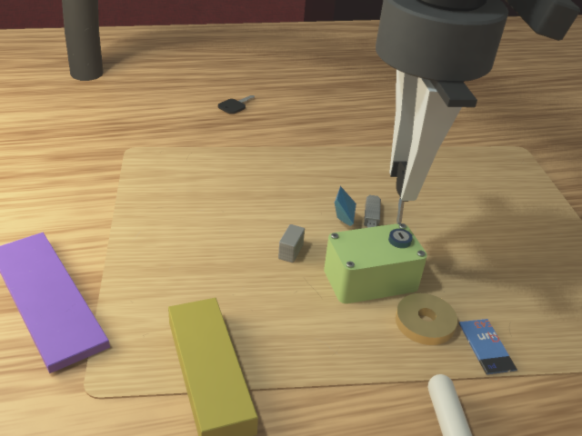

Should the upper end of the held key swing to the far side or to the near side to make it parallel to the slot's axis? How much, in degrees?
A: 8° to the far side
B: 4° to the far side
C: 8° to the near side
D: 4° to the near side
C
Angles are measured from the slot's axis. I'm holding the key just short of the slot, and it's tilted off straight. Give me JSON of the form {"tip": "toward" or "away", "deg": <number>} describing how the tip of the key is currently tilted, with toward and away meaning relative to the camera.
{"tip": "toward", "deg": 8}
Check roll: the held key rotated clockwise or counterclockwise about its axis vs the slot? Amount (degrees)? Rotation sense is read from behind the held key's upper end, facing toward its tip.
Can't tell exactly from this view: somewhere between 44° clockwise and 1° clockwise. A closer look or another angle would help.
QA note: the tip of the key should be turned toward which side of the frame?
Left
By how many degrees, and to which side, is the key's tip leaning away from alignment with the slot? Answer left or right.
5 degrees, right
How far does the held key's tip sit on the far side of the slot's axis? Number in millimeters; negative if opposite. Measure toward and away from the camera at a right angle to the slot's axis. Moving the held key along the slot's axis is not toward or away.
7.0
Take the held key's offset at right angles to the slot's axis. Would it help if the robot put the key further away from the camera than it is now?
No
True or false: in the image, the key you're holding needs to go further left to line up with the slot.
False
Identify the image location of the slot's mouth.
(401, 235)
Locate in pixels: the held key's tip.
(398, 223)
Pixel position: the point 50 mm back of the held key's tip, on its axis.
(405, 169)
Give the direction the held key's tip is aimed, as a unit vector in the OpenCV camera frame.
[-0.03, 0.87, 0.49]
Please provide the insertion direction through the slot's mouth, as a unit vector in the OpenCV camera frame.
[-0.07, 0.79, 0.62]
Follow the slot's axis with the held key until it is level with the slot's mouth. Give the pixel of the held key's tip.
(397, 229)
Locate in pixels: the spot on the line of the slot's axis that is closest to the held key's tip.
(402, 229)
